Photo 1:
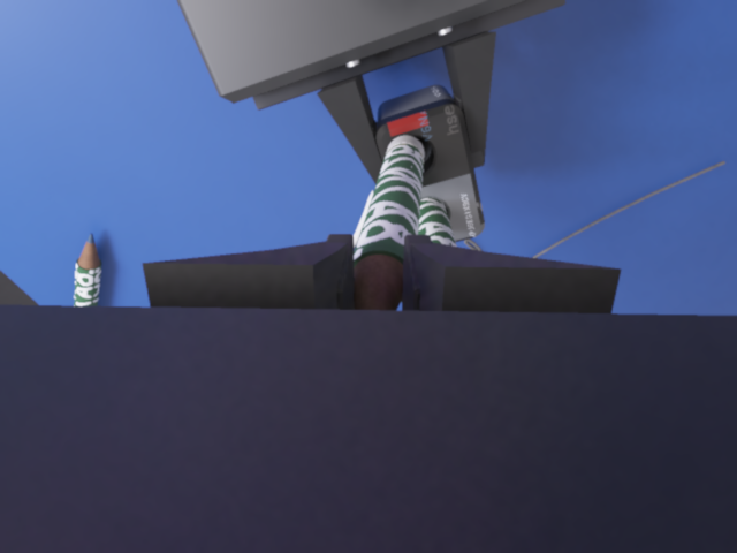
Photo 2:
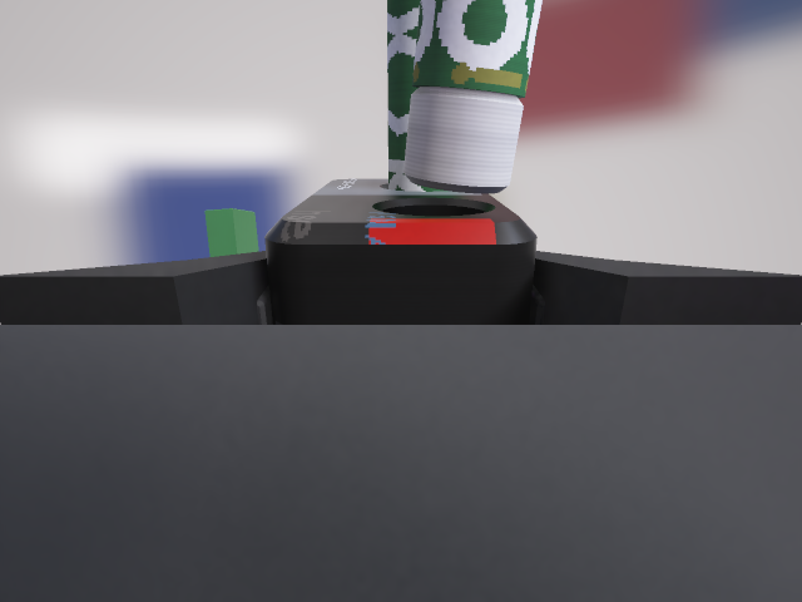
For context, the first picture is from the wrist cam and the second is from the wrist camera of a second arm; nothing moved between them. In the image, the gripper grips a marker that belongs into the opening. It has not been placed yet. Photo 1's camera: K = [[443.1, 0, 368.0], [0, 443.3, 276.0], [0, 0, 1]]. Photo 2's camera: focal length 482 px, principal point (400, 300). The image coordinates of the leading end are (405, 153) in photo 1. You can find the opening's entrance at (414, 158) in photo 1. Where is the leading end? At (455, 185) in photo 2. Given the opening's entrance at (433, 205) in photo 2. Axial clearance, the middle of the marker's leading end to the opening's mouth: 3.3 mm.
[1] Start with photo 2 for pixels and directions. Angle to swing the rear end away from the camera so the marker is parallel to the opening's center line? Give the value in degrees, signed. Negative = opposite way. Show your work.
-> If it were straight, the marker would be seen about 84° from end-on
It's seen about 83° from end-on
Its rear end leans 84 - 83 = 1° toward the camera, so its leading end points away from the camera
Answer: +1
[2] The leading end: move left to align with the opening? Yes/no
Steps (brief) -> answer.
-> Leading end at (455, 185), opening at (433, 205)
Gap along the axis ≈ 3.3 mm
Pushed straight in, it lands at (454, 209)
Its miss has a component of 21.0 px right
Scale that way ≈ 7.14 px/mm
Offset = 21.0 / 7.14 = 2.9 mm
Answer: Yes
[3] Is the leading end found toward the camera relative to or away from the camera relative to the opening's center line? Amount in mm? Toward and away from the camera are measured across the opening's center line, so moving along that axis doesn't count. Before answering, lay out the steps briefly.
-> Photo 2: leading end at (455, 185), opening at (433, 205)
Photo 1: leading end at (405, 153), opening at (414, 158)
Let g be the gap along the axis, d the offset away from photo 2's camera, and s the offset to the right in photo 2
s ≈ 2.9 mm
In photo 2 it looks 2.7 mm out along the axis: 0.99 g + 0.15 d = 2.7
In photo 1 it looks -2.3 mm out along the axis: 0.3 g + 0.95 d - 0.03 s = -2.3
Solving: g = 3.2 mm, d = -3.4 mm
Answer: Toward, 3.4 mm
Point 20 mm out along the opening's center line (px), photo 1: (417, 175)
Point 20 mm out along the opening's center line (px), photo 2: (436, 50)
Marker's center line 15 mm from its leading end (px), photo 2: (472, 62)
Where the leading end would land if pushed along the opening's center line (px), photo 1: (405, 151)
